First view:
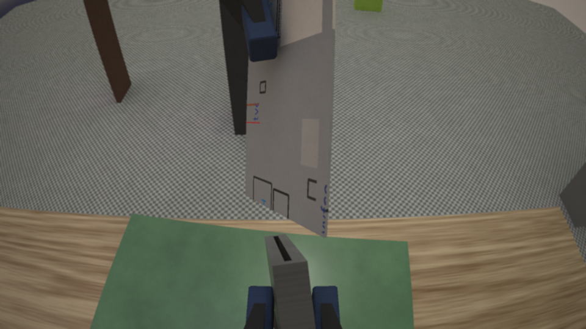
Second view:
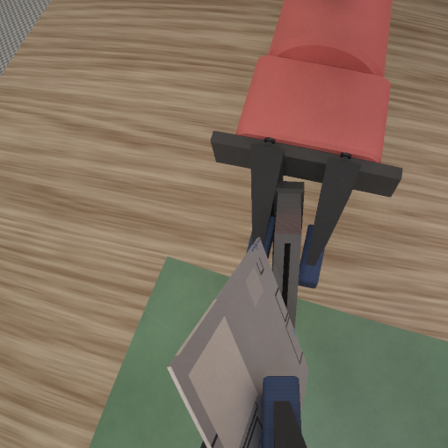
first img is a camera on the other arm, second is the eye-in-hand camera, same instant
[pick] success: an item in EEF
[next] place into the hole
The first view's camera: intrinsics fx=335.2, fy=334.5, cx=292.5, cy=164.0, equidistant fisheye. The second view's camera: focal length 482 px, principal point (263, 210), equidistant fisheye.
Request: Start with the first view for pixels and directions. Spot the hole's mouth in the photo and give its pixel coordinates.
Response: (280, 245)

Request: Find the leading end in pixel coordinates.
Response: (277, 212)

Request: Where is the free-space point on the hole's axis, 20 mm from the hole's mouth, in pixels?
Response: (273, 190)

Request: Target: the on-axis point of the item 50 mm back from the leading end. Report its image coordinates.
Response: (282, 58)

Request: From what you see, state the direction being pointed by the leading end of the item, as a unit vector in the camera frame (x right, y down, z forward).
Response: [-0.03, 0.99, 0.13]

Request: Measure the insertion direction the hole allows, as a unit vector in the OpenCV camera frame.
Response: [0.12, 0.99, -0.07]

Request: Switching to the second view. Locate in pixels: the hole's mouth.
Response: (284, 304)

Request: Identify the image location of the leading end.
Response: (284, 307)

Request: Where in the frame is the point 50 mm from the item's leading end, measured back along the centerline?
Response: (258, 383)

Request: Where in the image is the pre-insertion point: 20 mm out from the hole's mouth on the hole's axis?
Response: (282, 338)

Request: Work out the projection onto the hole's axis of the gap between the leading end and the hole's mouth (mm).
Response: 12.6 mm

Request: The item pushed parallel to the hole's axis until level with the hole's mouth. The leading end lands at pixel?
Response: (285, 286)

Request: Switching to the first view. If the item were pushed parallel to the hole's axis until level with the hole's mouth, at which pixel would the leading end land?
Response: (282, 249)

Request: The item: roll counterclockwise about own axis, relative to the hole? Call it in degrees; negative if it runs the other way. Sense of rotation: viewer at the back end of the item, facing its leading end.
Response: 23

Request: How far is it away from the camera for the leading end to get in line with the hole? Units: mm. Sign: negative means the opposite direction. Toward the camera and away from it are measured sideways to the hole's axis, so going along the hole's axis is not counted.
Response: 8.6

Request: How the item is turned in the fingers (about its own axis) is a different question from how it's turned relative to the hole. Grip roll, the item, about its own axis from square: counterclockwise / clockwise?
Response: Counterclockwise

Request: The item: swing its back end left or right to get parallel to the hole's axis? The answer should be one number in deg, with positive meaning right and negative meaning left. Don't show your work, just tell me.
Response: -8

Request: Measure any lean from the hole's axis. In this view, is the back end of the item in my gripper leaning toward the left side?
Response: No

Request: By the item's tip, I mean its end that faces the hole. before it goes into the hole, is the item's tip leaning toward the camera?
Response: no

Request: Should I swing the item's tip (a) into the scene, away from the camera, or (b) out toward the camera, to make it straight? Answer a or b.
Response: b

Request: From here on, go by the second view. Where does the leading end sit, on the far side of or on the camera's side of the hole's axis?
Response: Camera's side

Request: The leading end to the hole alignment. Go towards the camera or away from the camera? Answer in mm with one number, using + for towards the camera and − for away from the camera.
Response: -8.6
